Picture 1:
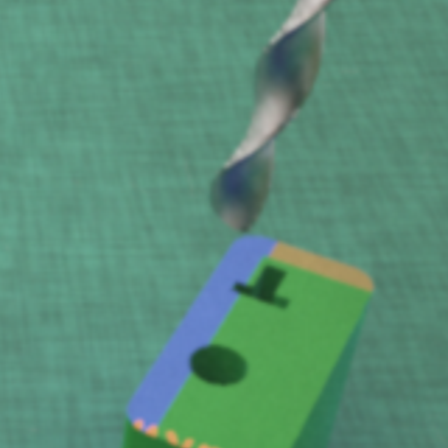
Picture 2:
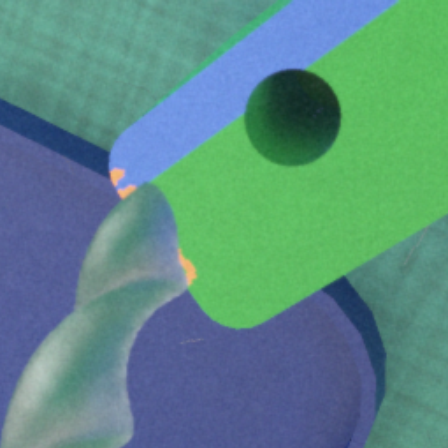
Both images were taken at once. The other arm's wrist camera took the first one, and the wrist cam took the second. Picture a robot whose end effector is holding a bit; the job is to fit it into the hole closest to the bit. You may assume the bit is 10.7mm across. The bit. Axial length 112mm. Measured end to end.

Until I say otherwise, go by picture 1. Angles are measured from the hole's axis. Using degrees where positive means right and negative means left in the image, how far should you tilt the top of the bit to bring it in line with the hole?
-8.2°
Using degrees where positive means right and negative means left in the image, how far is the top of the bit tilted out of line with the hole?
8.2°
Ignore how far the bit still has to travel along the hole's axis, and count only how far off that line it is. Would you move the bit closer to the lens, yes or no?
No
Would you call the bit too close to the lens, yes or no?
Yes
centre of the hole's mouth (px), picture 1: (218, 364)
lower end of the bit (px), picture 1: (229, 215)
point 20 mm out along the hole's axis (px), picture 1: (233, 292)
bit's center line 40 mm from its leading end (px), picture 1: (300, 34)
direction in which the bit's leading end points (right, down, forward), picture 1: [-0.16, 0.73, 0.67]
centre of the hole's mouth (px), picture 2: (292, 118)
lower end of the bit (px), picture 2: (154, 230)
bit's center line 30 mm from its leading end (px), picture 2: (89, 375)
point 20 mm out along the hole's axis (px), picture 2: (251, 168)
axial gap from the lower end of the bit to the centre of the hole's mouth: 41 mm
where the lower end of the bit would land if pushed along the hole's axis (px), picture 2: (254, 118)
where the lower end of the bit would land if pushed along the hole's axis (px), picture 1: (198, 371)
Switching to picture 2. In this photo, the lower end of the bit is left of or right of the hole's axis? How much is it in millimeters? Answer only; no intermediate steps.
left, 5 mm
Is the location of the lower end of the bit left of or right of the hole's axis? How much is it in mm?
left, 5 mm
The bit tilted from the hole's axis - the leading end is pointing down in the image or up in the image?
up
